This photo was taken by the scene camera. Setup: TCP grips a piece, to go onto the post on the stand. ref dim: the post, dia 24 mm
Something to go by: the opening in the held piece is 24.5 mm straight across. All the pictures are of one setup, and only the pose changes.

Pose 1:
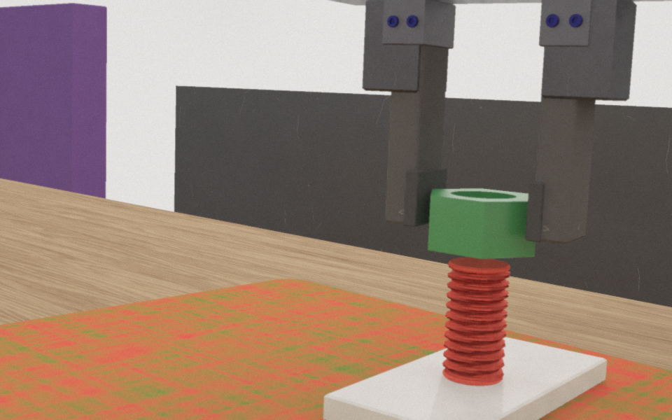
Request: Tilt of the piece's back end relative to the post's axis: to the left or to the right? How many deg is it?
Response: 0 degrees
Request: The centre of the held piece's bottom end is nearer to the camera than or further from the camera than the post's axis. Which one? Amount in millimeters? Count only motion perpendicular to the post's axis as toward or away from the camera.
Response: 0 mm
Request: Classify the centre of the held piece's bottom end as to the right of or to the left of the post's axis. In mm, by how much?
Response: 0 mm

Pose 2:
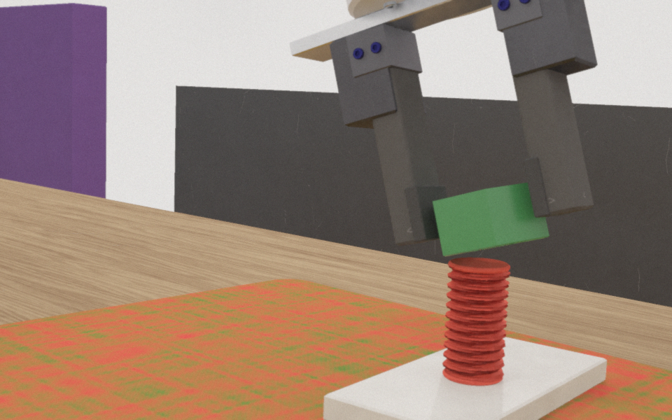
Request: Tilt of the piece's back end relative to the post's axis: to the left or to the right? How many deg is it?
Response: left, 15 degrees
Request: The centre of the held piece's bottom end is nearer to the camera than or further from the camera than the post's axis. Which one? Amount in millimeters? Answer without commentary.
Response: nearer, 2 mm
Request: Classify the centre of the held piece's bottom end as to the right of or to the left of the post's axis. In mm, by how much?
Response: right, 5 mm

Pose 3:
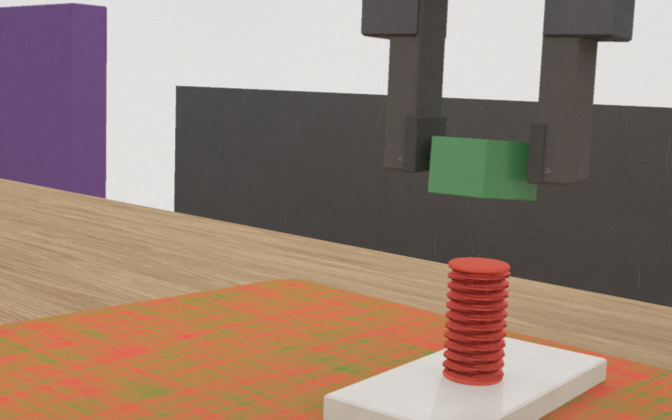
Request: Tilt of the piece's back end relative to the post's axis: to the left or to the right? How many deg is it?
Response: right, 1 degree
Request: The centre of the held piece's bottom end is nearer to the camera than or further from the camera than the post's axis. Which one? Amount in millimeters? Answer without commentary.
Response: nearer, 2 mm
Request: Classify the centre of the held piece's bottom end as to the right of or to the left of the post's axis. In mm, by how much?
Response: left, 1 mm

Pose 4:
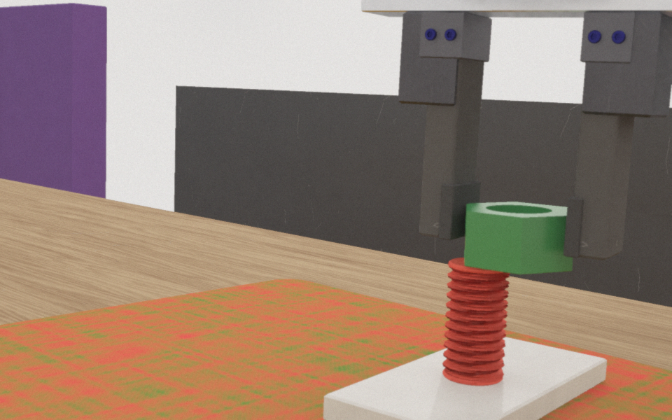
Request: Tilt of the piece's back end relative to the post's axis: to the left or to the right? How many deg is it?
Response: left, 1 degree
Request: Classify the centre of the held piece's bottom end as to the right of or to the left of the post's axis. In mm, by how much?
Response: right, 14 mm

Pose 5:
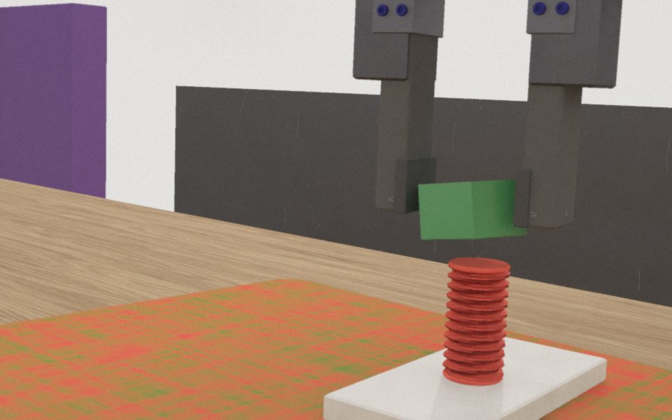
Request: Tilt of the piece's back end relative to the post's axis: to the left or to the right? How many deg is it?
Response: left, 6 degrees
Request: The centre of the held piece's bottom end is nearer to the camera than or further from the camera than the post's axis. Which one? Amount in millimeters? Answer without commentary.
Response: further, 2 mm
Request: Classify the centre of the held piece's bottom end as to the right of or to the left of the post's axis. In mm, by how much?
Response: left, 3 mm

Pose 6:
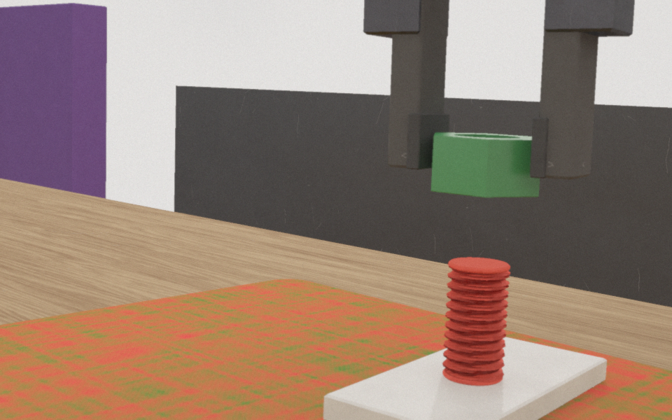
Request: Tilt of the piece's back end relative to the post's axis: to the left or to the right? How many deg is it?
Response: 0 degrees
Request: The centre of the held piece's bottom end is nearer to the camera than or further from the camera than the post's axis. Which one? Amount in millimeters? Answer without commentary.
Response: 0 mm
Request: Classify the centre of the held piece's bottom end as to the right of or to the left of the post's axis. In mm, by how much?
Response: 0 mm

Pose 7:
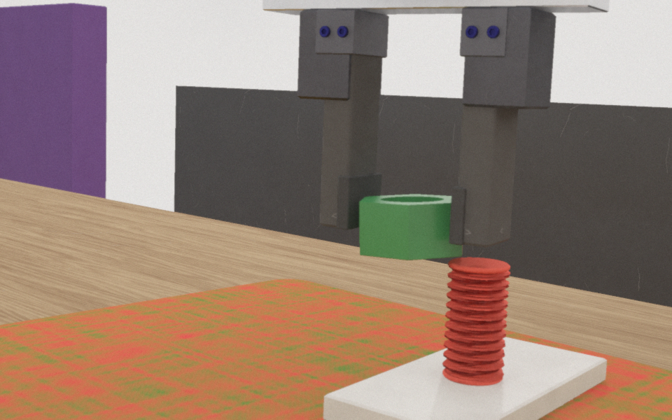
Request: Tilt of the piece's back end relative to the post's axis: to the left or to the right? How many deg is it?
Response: left, 3 degrees
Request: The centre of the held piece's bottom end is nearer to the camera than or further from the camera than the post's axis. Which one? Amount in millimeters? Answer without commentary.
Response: further, 8 mm
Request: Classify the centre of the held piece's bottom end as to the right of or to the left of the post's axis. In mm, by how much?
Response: left, 26 mm
